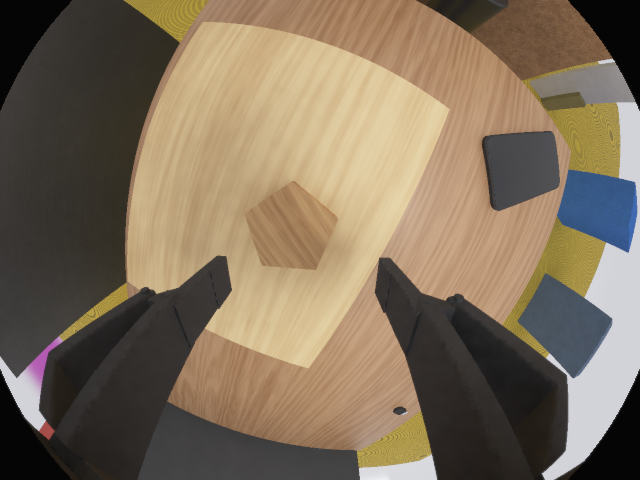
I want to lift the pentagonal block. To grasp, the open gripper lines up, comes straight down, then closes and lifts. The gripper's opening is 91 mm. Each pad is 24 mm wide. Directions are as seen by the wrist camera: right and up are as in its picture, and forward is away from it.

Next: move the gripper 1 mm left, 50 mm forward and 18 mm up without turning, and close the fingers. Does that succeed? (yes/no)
yes

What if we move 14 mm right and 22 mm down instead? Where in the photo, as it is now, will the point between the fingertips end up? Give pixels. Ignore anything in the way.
[324, 311]
